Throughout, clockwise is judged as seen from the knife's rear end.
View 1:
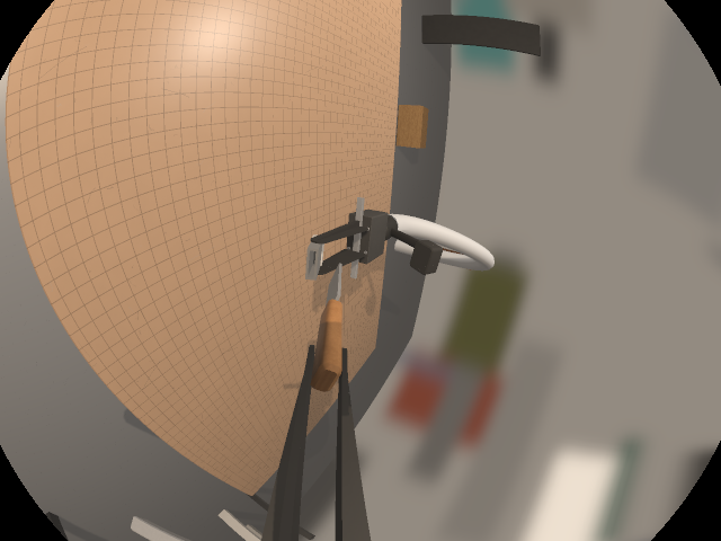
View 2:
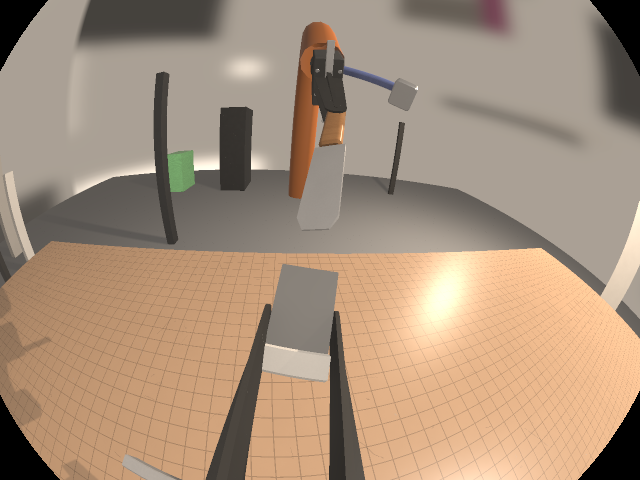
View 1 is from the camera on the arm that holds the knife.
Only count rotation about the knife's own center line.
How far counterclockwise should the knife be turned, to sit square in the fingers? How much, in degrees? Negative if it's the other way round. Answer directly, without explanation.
+19
